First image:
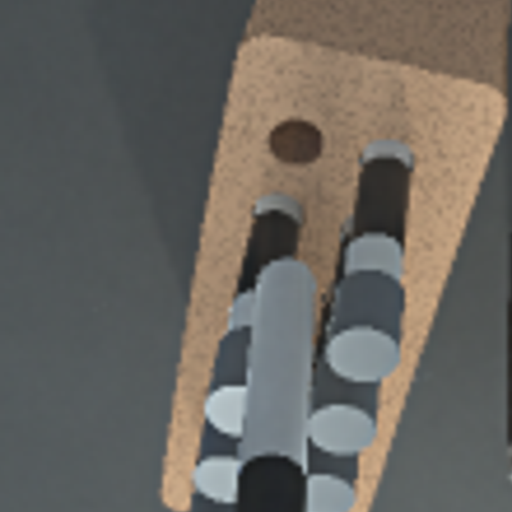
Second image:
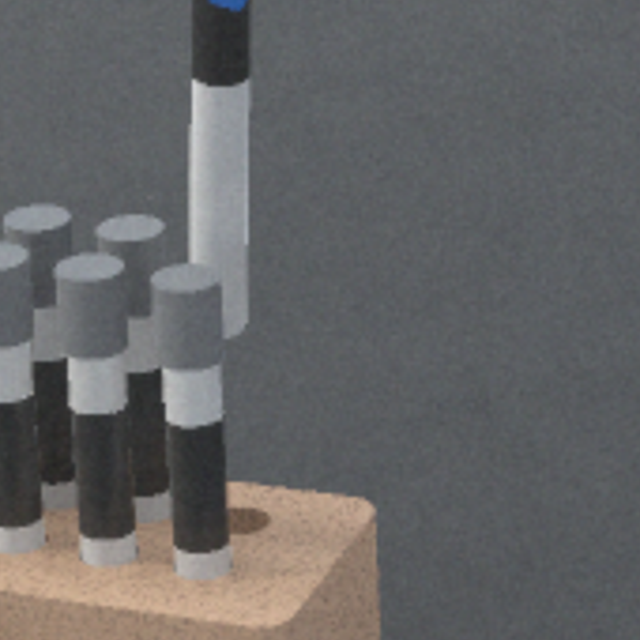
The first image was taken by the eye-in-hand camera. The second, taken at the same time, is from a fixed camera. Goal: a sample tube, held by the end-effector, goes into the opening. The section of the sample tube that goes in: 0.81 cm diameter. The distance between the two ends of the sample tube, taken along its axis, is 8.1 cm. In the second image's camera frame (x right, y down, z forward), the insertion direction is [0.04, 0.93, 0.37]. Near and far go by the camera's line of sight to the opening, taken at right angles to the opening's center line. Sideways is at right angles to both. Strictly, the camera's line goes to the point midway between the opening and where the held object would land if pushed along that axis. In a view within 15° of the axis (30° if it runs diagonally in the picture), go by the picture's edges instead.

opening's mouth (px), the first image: [296, 142]
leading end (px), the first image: [286, 280]
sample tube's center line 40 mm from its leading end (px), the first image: [272, 481]
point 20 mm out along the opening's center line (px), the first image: [278, 219]
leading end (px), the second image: [217, 326]
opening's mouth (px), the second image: [241, 521]
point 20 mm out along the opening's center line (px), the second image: [234, 397]
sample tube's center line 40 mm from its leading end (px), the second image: [220, 73]
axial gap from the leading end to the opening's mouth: 32.3 mm
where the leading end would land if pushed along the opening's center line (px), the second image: [229, 529]
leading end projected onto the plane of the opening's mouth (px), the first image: [313, 149]
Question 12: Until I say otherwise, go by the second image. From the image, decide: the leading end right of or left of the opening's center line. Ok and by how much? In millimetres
left, 1.7 mm
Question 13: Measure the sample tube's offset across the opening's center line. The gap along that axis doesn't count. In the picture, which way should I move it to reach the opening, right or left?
right
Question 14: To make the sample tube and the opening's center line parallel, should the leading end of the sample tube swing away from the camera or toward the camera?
toward
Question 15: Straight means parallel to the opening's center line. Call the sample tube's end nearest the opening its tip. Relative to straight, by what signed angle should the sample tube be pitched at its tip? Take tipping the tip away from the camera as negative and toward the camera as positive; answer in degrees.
+5°
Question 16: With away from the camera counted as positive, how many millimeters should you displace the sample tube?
2.4 mm
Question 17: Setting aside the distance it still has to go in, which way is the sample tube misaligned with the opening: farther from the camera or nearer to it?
Nearer
